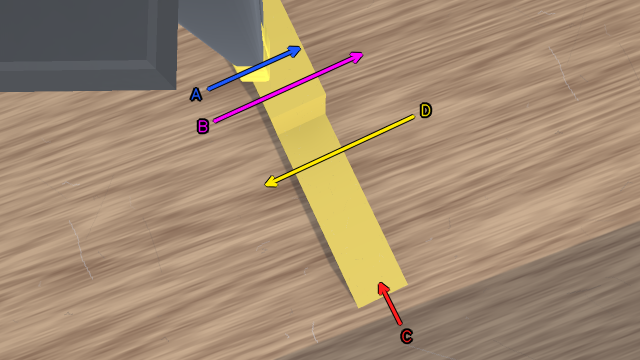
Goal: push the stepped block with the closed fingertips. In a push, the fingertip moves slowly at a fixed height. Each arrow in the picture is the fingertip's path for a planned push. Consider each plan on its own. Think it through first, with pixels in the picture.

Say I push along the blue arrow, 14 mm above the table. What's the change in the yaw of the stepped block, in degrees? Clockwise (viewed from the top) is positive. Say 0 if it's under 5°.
Center of mass: (299, 117)
Path: (208, 89) to (298, 48)
Looking along the push, its line passes 35 mm left of the center of mass.
Pushing on the left turns it clockwise.
Answer: 27

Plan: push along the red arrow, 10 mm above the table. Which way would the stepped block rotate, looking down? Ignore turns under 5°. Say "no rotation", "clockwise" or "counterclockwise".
Center of mass: (299, 117)
Path: (400, 323) to (380, 284)
The line of the push goes through the center of mass.
That leaves almost no lever to turn it.
Answer: no rotation
